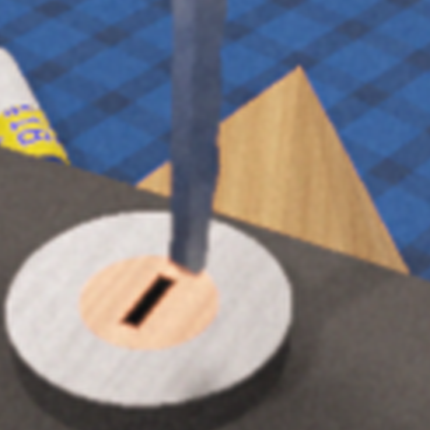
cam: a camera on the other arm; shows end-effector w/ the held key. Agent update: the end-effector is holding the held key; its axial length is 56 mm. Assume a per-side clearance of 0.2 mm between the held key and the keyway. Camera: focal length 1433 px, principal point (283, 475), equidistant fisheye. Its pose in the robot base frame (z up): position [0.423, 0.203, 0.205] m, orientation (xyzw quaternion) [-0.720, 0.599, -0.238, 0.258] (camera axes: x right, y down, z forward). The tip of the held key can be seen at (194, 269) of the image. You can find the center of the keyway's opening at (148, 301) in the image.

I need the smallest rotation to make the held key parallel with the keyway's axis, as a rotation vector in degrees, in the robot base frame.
[-1, -5, 0]
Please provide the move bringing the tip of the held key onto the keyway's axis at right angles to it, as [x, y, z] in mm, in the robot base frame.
[2.5, 5.2, 0.0]
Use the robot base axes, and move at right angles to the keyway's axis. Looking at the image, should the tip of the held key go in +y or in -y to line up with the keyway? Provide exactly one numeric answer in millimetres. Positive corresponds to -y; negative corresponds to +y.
-5
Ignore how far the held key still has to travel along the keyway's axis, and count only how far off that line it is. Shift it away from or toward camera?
Away
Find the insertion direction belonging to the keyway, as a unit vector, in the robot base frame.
[0.00, 0.00, -1.00]
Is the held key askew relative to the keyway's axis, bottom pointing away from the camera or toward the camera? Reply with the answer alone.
Toward
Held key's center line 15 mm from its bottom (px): (198, 130)
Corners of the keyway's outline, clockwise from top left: (158, 272), (179, 279), (138, 330), (117, 323)
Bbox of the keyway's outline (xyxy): [117, 272, 179, 330]
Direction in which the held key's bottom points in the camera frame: [-0.06, 0.71, 0.70]
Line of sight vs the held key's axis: 54°
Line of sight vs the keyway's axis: 48°
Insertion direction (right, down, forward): [-0.03, 0.66, 0.75]
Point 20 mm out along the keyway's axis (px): (142, 134)
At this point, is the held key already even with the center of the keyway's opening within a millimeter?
No
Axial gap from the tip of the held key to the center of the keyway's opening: 7 mm
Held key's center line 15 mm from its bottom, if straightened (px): (192, 137)
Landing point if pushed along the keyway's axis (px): (194, 325)
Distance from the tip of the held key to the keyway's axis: 6 mm
